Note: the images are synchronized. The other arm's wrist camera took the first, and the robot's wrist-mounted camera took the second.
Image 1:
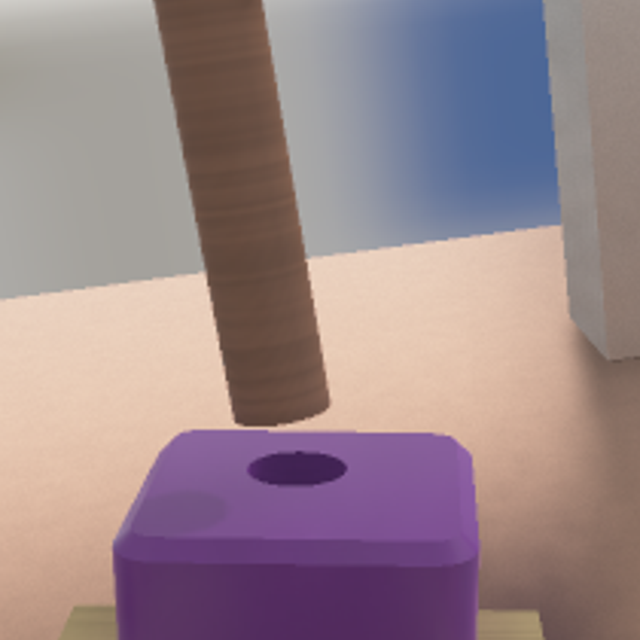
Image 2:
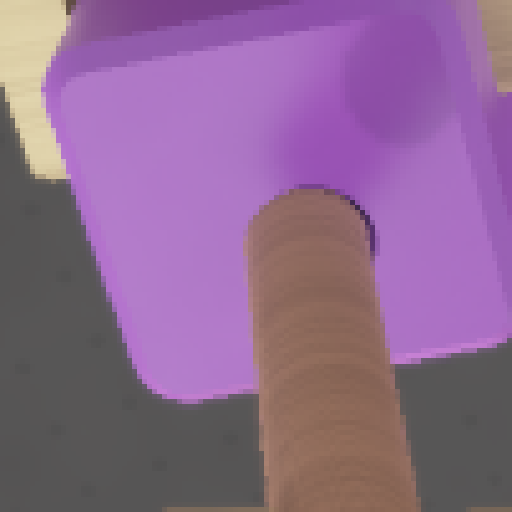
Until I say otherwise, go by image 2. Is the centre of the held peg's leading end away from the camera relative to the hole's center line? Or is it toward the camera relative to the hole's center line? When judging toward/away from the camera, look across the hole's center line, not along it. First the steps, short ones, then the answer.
Image 2: leading end at (306, 244), hole at (314, 242)
Image 1: leading end at (282, 411), hole at (297, 468)
Let g be the gap along the axis, d the offset away from image 2's camera, and s the offset to the right in image 2
s ≈ -0.6 mm
In image 2 it looks 0.2 mm out along the axis: 0.49 g + 0.87 d = 0.2
In image 1 it looks 5.4 mm out along the axis: 0.94 g + 0.3 d + 0.17 s = 5.4
Solving: g = 7.0 mm, d = -3.7 mm
Final answer: toward
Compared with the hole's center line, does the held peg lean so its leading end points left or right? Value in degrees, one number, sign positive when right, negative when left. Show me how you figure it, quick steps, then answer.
Leading end at (306, 244)
30 mm back along its center line: (337, 467)
If it were straight, that would be at (260, 469)
The difference has a component of 74.9 px right
At about 15.67 px/mm, that's 74.9 / 15.67 = 4.8 mm
Its rear end leans asin(4.8 / 30) = 9° that way, so its leading end points left
Final answer: -9
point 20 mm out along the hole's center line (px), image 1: (294, 270)
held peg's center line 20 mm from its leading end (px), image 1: (244, 201)
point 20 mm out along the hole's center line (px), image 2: (288, 377)
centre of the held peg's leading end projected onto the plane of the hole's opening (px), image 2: (315, 200)
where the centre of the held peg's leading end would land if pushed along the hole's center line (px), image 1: (283, 481)
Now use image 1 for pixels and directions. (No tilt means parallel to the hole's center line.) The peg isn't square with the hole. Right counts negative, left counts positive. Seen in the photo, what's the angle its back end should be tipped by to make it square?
-9°
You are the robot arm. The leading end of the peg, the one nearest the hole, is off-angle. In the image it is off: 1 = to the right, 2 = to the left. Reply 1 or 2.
1
